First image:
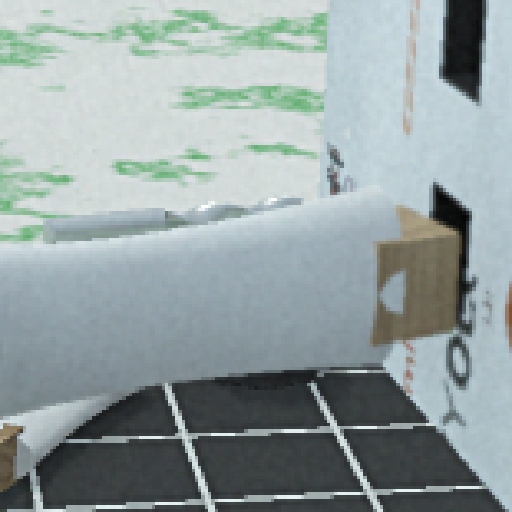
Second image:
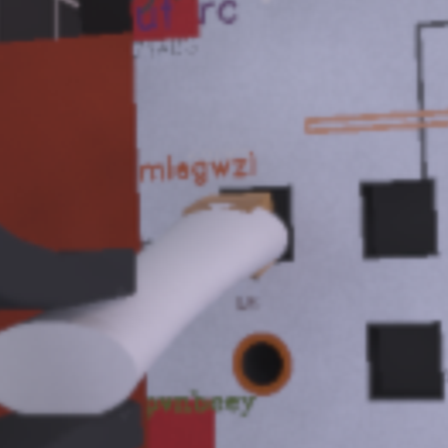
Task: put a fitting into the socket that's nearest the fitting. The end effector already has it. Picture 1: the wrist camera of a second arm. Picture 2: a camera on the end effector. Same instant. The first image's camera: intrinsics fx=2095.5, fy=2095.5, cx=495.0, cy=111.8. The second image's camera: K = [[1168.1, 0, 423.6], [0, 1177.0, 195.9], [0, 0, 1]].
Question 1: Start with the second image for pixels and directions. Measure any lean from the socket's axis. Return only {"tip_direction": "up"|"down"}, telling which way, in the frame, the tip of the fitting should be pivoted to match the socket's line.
{"tip_direction": "down"}
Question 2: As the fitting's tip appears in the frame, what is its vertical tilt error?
Tip tilted up
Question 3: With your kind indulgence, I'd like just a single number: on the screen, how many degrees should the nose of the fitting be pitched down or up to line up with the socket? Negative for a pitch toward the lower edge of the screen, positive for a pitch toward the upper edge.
-14°
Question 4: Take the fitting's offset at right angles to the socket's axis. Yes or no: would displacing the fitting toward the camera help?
Yes
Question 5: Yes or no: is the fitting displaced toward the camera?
No
